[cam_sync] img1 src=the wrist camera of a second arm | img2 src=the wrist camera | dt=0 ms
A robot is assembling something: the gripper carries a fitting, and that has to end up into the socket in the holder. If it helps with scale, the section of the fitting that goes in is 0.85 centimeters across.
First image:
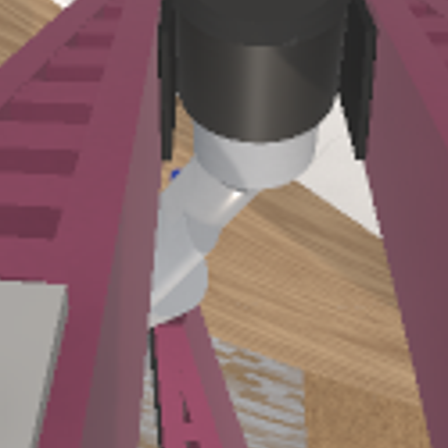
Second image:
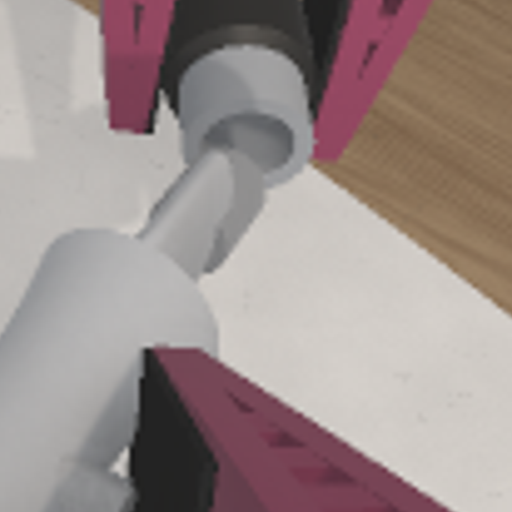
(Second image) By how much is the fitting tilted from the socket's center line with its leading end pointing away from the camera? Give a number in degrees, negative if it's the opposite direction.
+14
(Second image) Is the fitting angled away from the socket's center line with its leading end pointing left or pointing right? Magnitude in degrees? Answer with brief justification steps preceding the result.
Leading end at [229, 181]
30 mm back along its center line: [78, 374]
If it were straight, that would be at [248, 445]
The difference has a component of 162.9 px left
At about 11.81 px/mm, that's 162.9 / 11.81 = 13.8 mm
Its rear end leans asin(13.8 / 30) = 27° that way, so its leading end points right
So: right, 27°
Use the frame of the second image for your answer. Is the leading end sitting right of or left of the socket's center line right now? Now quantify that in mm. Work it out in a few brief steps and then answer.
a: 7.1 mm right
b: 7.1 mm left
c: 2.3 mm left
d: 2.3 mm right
Leading end at [229, 181], socket at [248, 147]
Gap along the axis ≈ 4.7 mm
Pushed straight in, it lands at [226, 147]
Its miss has a component of 21.8 px left
Scale that way ≈ 9.61 px/mm
Offset = 21.8 / 9.61 = 2.3 mm
So: c
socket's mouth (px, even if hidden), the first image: [254, 142]
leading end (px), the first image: [234, 165]
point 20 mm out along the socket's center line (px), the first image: [249, 240]
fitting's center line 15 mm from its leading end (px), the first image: [172, 232]
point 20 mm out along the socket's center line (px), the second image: [264, 305]
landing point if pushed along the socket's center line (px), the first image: [234, 139]
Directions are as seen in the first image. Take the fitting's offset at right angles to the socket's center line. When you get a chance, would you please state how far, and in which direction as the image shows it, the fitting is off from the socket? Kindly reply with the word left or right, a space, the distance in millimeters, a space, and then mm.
left 2.3 mm
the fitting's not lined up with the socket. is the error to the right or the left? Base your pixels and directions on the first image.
to the left
